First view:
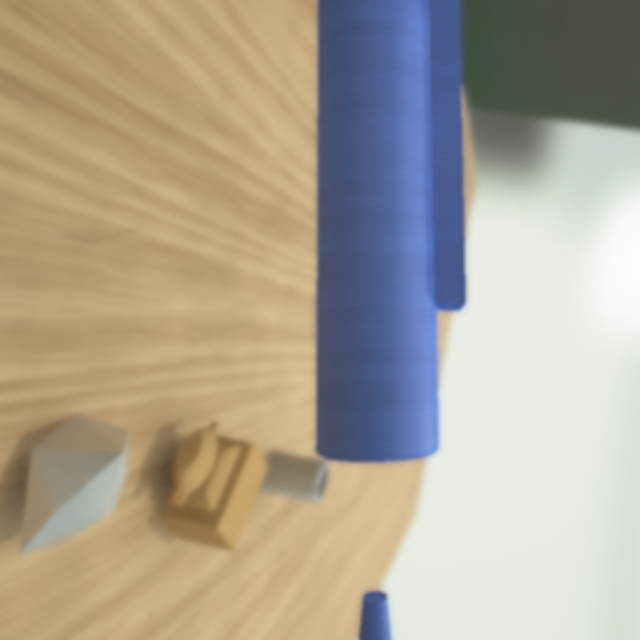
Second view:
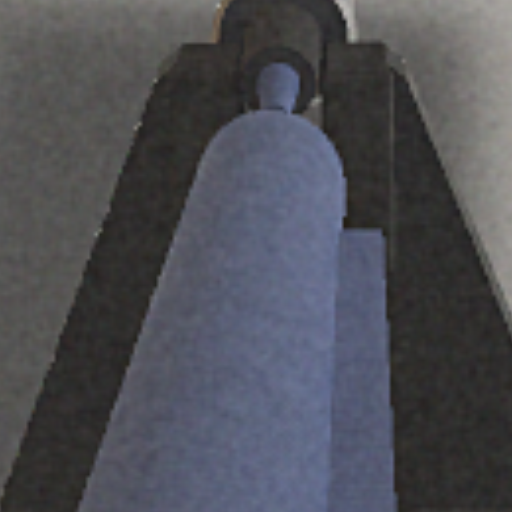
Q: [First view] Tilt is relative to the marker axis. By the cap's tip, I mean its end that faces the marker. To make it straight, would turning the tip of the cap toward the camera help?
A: No

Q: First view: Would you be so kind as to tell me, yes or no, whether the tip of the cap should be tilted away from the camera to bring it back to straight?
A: Yes
